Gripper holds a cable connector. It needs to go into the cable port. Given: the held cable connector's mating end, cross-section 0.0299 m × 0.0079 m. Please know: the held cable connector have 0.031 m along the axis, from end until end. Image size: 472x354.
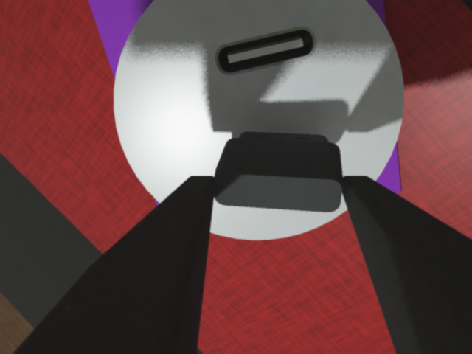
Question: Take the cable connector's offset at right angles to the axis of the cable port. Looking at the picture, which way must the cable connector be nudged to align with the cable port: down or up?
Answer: Up
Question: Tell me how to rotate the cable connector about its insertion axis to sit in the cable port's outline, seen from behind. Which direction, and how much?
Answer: Counterclockwise, 13 degrees
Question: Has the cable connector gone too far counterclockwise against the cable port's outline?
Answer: No
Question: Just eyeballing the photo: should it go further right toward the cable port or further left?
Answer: It should go further left.
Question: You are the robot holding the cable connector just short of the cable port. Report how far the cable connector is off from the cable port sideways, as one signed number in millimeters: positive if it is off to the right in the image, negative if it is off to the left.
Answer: +6.1 mm
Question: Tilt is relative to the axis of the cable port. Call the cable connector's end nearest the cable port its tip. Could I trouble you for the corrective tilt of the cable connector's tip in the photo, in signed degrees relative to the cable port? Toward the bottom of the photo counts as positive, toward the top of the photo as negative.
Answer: +6°
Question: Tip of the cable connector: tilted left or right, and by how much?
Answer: Right by 7°
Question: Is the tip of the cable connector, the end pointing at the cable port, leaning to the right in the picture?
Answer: Yes
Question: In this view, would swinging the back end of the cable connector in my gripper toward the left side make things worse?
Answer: Yes
